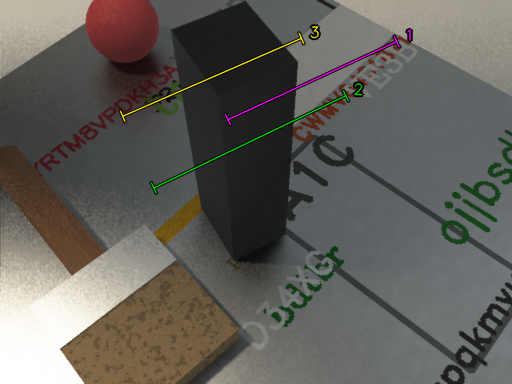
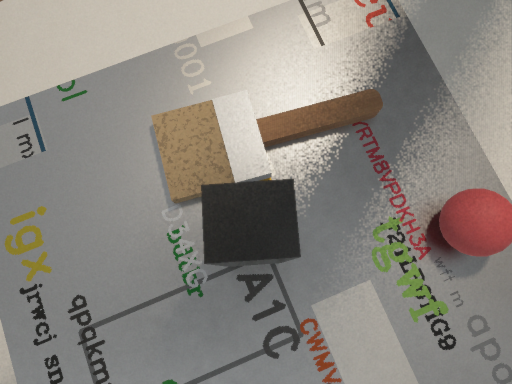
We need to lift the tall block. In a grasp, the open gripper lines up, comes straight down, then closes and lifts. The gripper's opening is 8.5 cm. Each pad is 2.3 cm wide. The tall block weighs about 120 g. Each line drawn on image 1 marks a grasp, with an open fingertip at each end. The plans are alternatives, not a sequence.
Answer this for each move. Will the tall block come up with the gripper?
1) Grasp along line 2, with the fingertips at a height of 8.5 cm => Yes.
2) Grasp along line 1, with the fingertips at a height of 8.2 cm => No.
